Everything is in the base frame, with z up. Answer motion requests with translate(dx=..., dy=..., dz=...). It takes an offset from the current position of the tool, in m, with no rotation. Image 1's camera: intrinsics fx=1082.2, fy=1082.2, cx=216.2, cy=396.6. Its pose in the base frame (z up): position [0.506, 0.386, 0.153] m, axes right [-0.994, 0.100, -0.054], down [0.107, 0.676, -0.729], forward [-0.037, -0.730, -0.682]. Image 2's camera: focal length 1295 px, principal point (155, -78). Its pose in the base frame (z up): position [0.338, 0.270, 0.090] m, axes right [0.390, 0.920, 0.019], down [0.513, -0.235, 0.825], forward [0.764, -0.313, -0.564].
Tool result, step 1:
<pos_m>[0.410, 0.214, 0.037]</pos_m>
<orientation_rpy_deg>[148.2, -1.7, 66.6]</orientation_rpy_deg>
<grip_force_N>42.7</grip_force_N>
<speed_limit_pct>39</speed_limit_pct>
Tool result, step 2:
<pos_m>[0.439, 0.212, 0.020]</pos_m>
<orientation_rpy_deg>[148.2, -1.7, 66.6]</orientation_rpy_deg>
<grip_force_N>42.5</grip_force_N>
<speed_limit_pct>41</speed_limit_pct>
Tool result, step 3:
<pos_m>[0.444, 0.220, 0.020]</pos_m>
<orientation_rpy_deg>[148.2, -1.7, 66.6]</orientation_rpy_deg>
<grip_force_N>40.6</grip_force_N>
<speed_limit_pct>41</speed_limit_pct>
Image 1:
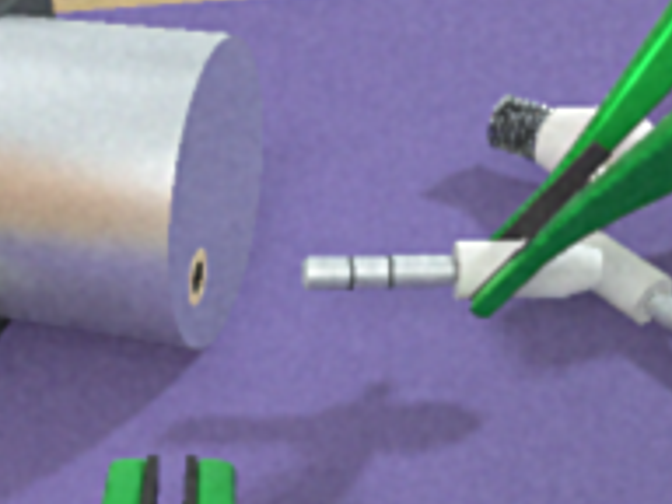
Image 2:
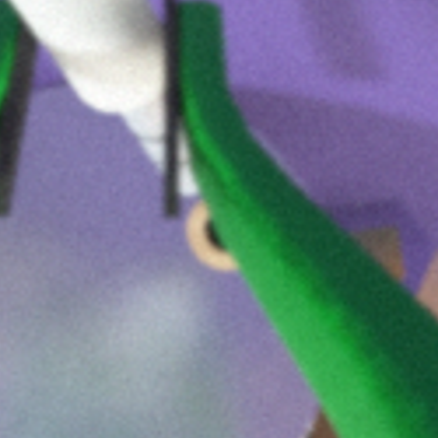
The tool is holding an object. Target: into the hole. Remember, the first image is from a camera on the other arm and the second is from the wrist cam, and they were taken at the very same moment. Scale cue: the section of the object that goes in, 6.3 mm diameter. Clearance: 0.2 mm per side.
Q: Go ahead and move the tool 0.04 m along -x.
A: translate(dx=-0.040, dy=0.000, dz=0.000)
